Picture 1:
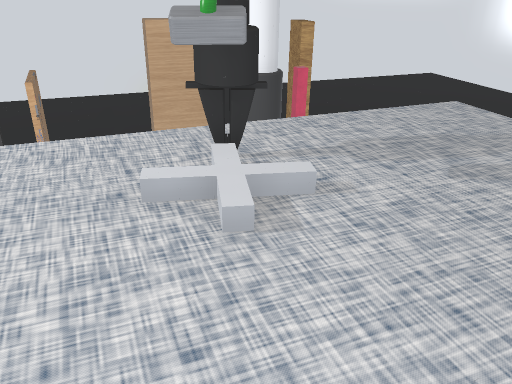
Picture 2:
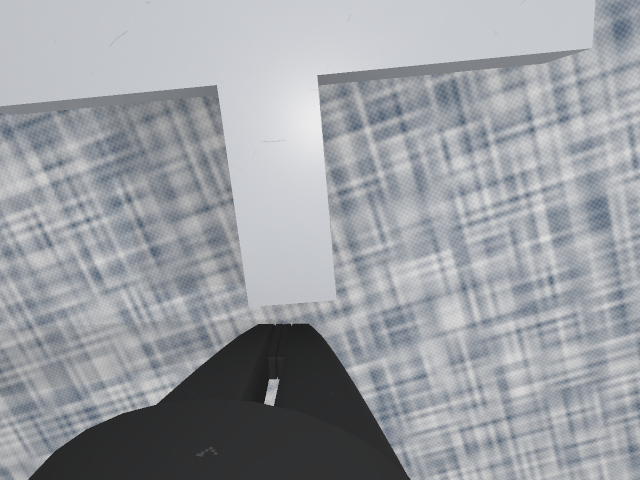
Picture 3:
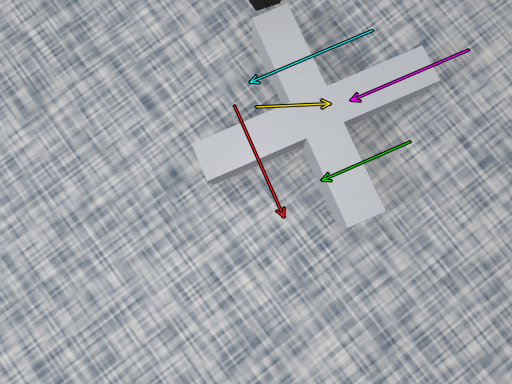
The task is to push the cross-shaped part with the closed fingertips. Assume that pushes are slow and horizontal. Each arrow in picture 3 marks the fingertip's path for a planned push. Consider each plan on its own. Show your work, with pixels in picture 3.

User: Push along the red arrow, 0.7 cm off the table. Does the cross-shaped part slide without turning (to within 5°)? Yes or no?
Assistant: Center of mass: (313, 118)
Path: (234, 105) to (283, 216)
Looking along the push, its line passes 4.4 cm right of the center of mass.
Pushing on the right turns it counterclockwise.
Answer: No

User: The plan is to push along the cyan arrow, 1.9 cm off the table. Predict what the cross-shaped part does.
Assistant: Center of mass: (313, 118)
Path: (372, 30) to (250, 82)
Looking along the push, its line passes 3.6 cm right of the center of mass.
Pushing on the right turns it counterclockwise.
Answer: It slides, and turns counterclockwise by about 35° (seen from above).
